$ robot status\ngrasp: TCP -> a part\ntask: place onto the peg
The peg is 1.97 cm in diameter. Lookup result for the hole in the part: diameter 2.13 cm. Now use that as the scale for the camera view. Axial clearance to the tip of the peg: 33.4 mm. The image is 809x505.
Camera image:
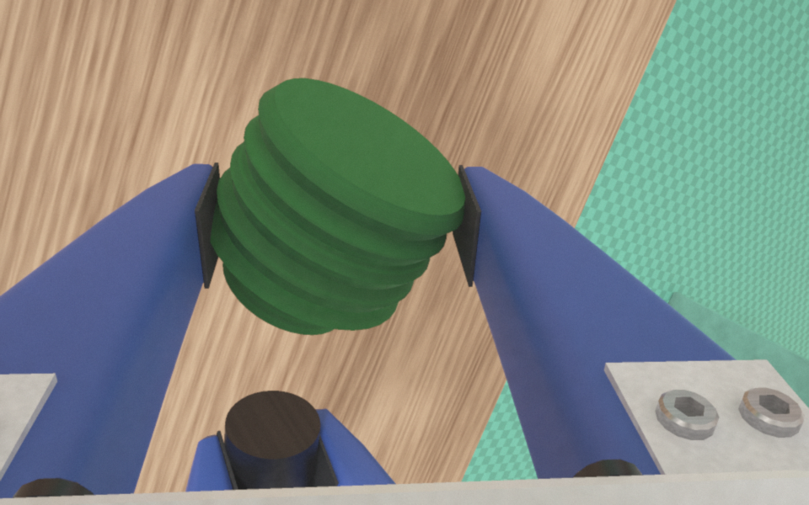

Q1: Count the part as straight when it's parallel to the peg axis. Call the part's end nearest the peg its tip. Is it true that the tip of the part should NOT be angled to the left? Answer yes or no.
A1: yes

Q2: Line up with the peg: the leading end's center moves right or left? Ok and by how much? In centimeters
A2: Right, 0.01 cm

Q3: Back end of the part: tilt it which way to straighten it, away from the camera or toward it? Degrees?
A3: Away from the camera, 5°

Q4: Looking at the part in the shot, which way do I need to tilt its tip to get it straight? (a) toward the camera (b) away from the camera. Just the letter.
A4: a

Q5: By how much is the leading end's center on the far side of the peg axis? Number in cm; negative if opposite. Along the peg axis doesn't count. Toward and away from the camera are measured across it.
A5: 0.16

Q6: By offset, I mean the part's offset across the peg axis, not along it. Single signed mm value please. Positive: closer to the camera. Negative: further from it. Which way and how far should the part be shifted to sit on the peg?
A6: 1.6
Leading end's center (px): (286, 285)
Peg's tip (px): (273, 422)
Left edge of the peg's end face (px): (225, 420)
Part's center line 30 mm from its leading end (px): (364, 159)
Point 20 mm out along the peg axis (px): (280, 347)
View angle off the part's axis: 54°
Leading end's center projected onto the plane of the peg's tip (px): (273, 417)
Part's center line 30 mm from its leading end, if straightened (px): (300, 133)
